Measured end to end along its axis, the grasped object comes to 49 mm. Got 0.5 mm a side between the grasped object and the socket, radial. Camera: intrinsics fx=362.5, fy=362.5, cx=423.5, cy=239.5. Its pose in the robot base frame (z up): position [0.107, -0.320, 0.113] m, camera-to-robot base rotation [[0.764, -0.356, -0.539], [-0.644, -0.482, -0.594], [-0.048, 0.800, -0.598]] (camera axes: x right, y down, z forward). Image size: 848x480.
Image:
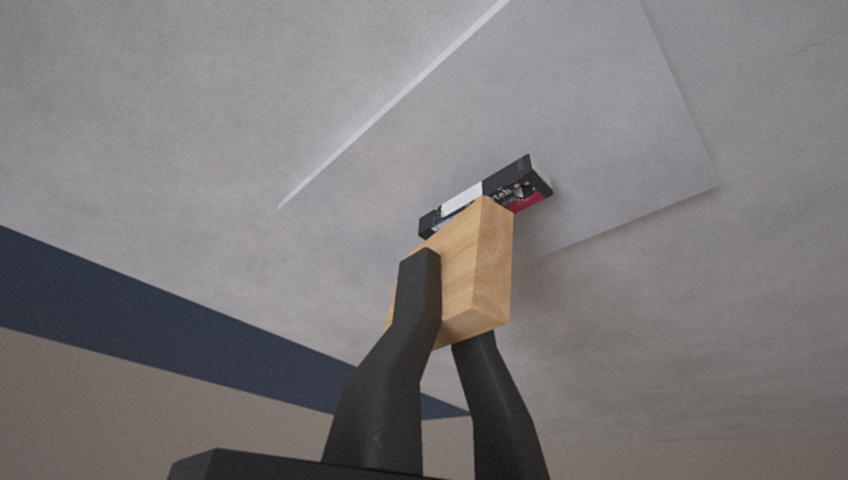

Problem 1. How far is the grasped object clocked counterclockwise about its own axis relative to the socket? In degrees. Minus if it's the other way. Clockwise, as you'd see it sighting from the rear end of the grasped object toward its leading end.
14

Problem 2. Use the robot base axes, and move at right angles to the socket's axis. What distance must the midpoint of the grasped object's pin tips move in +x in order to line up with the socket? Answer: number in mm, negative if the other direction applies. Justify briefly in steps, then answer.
Move right ≈ 11.6 mm, along [0.83, -0.56, 0.00]
Move away from the camera ≈ -2.9 mm, along [-0.56, -0.83, 0.00]
x: 11.6 × 0.83 + -2.9 × -0.56 = 11.3 mm
Final answer: 11.3

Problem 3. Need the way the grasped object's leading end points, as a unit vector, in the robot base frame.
[0.11, -0.06, -0.99]

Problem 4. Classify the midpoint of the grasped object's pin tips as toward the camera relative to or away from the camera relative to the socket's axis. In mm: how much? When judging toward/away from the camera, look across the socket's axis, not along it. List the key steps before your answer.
Leading end at (452, 225), socket at (480, 216)
Gap along the axis ≈ 2.2 mm
Pushed straight in, it lands at (452, 221)
Its miss has a component of 4.5 px away from the camera
Scale that way ≈ 1.55 px/mm
Offset = 4.5 / 1.55 = 2.9 mm
Final answer: away, 2.9 mm

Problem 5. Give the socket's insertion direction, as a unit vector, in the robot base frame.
[0.00, 0.00, -1.00]

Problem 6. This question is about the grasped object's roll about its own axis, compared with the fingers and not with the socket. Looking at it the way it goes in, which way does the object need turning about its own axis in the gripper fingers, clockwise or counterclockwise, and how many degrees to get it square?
14° clockwise

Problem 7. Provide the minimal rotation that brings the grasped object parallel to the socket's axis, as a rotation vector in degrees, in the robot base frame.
[3, 6, 0]

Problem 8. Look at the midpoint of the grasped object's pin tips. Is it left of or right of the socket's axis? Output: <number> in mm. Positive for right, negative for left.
-11.6

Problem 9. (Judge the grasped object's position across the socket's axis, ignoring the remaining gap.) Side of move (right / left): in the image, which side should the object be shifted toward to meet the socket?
Right

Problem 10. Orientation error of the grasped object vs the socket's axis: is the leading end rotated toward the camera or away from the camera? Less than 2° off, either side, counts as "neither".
neither

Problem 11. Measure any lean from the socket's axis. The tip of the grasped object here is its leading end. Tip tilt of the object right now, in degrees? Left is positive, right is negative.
-7°

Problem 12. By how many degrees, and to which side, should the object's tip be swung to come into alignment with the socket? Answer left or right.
7 degrees, left

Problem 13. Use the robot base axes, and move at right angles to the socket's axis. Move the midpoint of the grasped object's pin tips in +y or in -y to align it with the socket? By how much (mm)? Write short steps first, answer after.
Move right ≈ 11.6 mm, along [0.83, -0.56, 0.00]
Move away from the camera ≈ -2.9 mm, along [-0.56, -0.83, 0.00]
y: 11.6 × -0.56 + -2.9 × -0.83 = -4.1 mm
Final answer: -y, 4.1 mm

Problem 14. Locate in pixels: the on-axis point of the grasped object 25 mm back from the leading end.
(444, 277)

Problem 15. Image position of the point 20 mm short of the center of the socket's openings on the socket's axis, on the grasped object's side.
(482, 256)

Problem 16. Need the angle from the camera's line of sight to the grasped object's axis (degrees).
52°

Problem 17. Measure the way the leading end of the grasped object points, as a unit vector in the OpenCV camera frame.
[0.17, -0.80, 0.57]

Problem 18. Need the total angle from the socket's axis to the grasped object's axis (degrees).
7°
